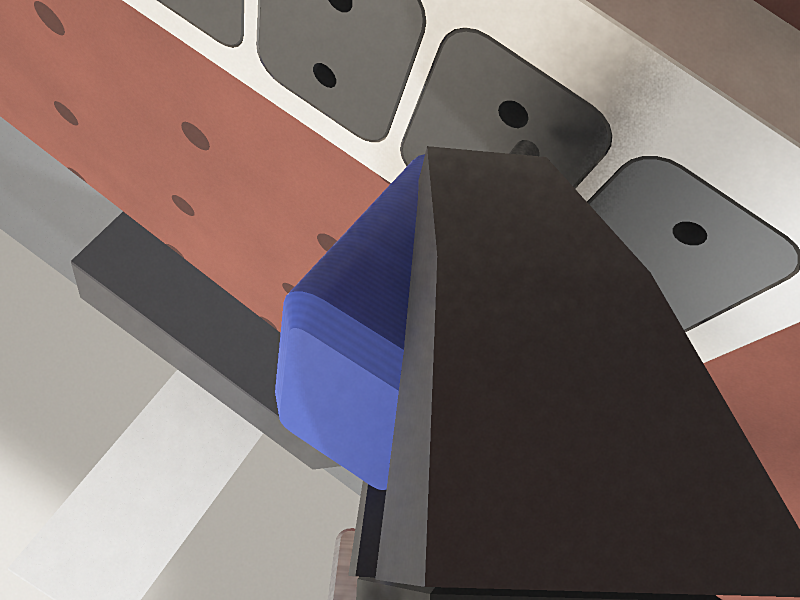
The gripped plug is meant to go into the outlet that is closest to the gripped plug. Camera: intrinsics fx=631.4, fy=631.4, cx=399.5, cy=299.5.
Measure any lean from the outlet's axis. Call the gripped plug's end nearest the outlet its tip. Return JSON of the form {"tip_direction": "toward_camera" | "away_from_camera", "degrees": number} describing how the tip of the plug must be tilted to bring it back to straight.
{"tip_direction": "toward_camera", "degrees": 9}
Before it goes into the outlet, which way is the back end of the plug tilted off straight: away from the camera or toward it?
The back end is tilted 9° toward the camera.
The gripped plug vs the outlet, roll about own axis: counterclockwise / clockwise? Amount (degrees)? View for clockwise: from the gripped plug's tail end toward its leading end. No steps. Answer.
8 deg counterclockwise
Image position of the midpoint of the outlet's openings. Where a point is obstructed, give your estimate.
[492, 148]
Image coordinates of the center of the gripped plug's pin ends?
[508, 191]
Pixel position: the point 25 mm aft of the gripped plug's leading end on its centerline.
[442, 281]
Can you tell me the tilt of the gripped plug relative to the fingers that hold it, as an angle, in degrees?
33
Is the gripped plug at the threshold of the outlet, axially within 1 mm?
No
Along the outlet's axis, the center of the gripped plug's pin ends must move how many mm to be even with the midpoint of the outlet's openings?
6.1 mm
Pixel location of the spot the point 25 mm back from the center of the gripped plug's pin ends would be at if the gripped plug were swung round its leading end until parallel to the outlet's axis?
[438, 295]
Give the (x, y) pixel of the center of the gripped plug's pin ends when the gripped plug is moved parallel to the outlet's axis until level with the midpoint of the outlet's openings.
[523, 168]
